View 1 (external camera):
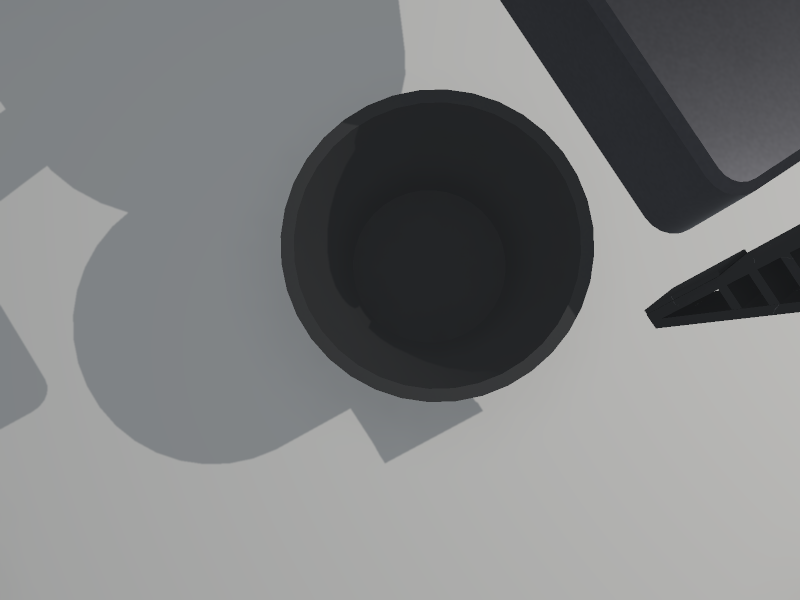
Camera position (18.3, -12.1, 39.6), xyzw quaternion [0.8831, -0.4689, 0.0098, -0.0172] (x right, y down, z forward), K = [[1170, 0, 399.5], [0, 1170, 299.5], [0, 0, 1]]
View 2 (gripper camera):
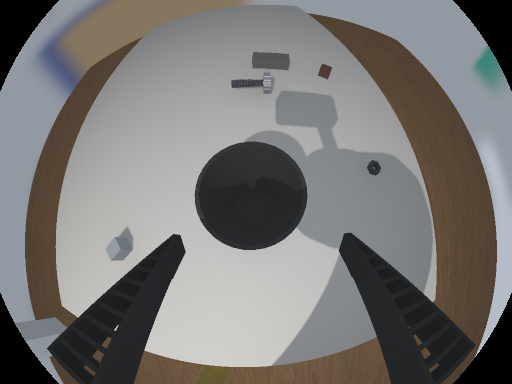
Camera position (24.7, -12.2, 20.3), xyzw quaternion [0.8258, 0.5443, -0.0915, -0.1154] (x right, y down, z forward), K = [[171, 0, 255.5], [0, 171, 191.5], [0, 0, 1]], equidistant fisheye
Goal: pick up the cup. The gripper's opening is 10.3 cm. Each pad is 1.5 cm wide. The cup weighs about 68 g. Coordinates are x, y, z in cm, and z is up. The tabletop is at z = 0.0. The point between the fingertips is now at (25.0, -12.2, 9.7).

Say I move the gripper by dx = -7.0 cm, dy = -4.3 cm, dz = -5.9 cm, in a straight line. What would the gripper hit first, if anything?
The cup
